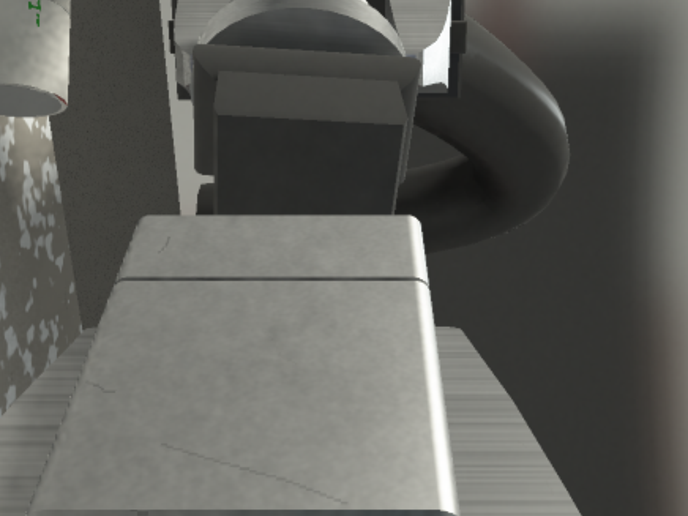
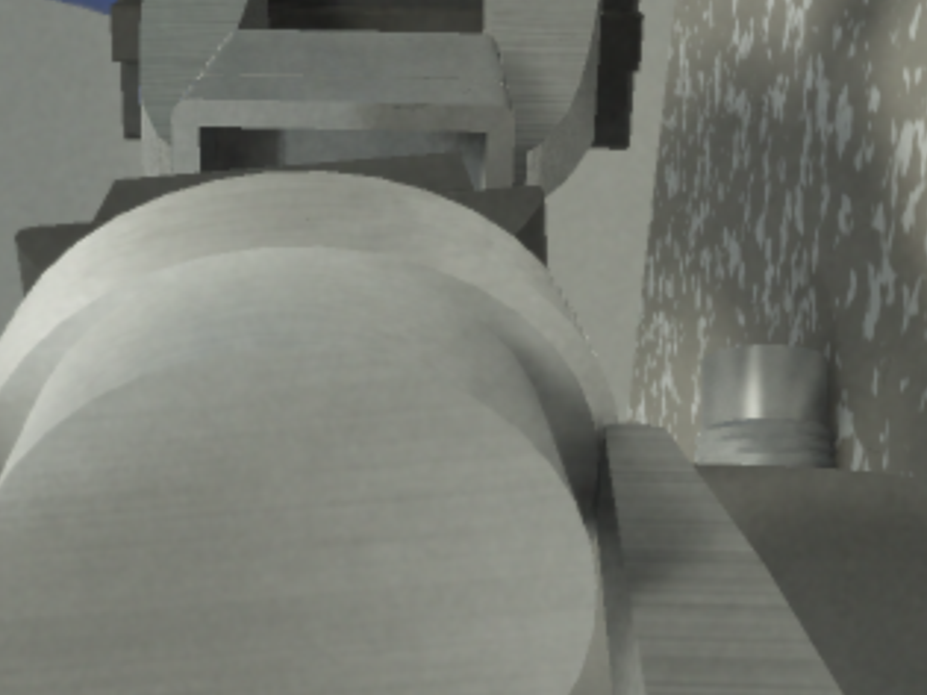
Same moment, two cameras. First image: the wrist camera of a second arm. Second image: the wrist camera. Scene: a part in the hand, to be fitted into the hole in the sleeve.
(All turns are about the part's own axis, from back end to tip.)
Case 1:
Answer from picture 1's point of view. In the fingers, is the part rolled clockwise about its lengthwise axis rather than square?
Yes

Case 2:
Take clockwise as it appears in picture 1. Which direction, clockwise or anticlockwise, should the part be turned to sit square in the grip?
Anticlockwise

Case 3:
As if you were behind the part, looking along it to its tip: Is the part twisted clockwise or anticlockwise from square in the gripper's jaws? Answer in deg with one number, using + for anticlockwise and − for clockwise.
+5.1

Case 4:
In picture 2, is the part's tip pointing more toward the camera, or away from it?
Away

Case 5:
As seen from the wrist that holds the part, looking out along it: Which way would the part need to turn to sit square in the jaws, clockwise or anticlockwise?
Clockwise
